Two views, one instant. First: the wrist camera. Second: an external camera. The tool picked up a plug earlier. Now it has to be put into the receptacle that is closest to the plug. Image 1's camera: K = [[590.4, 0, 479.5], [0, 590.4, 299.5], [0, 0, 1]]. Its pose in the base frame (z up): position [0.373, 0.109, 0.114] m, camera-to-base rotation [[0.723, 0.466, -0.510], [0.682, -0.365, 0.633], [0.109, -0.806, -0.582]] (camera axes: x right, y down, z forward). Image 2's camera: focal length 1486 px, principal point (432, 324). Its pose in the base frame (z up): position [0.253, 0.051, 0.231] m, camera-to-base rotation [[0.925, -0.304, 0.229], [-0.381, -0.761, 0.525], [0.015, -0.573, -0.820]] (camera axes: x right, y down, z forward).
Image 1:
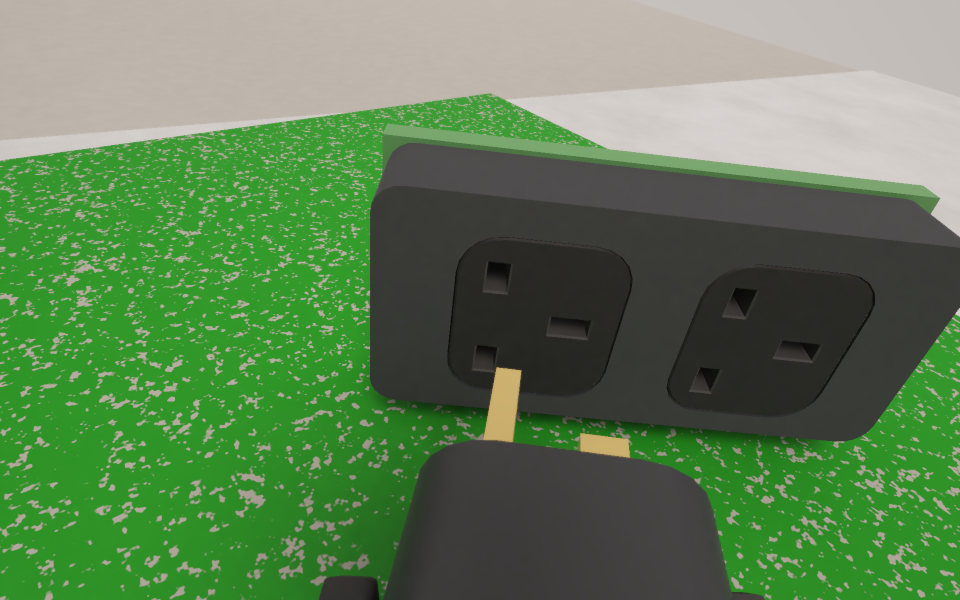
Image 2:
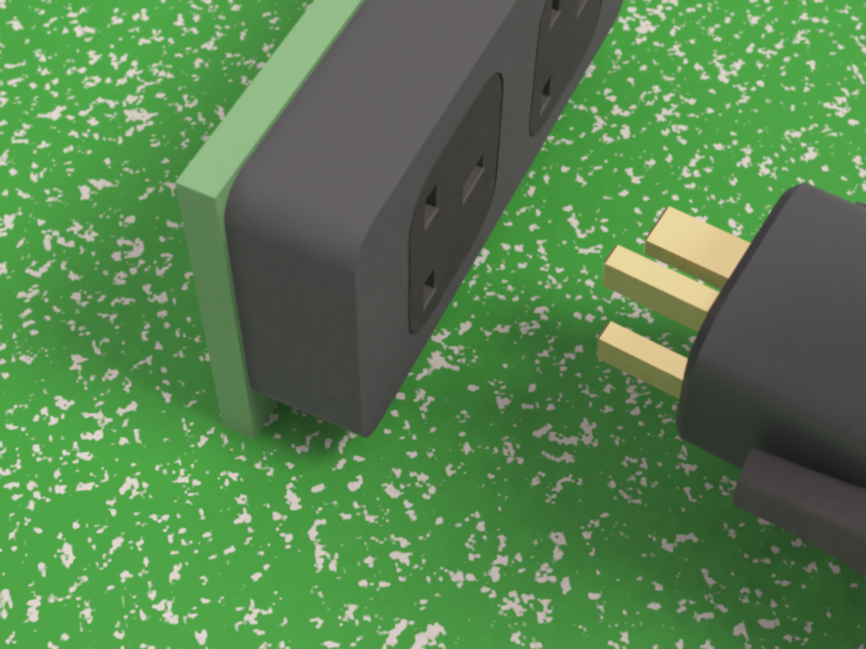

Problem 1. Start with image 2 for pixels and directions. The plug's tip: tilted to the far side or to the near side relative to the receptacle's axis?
Far side
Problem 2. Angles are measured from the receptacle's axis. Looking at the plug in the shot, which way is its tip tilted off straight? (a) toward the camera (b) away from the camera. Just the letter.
b
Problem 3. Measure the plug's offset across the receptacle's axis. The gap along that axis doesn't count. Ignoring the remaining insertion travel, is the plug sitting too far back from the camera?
Yes.
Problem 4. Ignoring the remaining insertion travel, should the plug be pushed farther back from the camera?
No.
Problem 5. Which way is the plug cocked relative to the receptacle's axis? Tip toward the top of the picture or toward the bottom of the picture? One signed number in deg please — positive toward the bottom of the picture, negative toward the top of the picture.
-4
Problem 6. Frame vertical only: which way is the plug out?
Toward the top
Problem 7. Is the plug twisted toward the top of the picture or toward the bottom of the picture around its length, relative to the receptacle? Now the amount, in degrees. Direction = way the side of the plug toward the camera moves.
Down, 4°
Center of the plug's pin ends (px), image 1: (558, 436)
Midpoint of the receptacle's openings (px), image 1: (534, 325)
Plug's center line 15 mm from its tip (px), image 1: (555, 509)
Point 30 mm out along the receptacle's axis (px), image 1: (543, 431)
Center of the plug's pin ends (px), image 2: (632, 261)
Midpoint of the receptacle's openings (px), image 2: (455, 207)
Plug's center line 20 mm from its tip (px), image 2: (743, 313)
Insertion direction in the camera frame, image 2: [-0.90, -0.36, 0.24]
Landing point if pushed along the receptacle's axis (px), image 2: (462, 196)
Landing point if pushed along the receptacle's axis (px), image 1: (546, 326)
